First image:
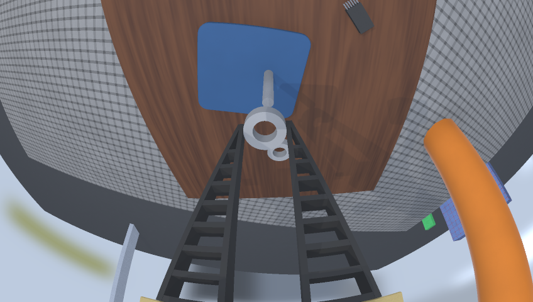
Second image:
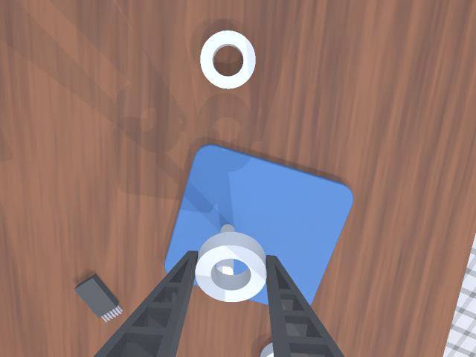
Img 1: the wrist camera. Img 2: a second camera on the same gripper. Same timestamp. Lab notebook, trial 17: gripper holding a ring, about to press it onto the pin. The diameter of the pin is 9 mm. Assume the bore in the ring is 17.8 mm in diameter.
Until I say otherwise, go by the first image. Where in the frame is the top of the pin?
(267, 102)

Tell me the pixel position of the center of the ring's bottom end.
(265, 125)

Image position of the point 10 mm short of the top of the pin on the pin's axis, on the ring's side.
(267, 109)

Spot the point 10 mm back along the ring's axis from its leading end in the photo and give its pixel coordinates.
(264, 131)

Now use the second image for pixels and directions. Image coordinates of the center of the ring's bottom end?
(231, 259)

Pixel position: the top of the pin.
(224, 273)

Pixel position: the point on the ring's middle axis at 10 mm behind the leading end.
(230, 274)

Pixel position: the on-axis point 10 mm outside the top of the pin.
(223, 283)

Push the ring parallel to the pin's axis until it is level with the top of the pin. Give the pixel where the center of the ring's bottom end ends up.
(232, 249)

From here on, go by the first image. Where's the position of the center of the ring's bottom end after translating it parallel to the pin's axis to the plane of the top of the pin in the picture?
(265, 117)

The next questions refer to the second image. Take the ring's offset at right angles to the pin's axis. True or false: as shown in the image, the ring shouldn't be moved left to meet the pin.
False

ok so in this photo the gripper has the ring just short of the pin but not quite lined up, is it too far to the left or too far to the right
too far to the right

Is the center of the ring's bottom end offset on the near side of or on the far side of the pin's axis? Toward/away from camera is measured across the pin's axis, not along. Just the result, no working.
Near side

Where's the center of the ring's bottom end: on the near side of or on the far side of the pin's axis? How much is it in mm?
Near side, 13.3 mm

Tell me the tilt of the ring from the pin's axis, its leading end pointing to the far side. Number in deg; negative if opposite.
-10

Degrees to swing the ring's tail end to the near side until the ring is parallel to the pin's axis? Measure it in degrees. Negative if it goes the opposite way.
+10

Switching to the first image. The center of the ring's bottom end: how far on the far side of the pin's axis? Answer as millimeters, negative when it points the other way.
+13.6

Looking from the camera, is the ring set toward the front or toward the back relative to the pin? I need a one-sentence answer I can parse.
It is set toward the back.

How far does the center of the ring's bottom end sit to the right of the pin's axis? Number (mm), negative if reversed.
-1.8

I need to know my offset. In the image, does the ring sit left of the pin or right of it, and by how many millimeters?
Left of it, 1.8 mm

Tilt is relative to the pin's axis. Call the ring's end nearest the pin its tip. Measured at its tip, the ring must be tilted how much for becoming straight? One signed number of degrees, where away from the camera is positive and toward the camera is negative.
-10°
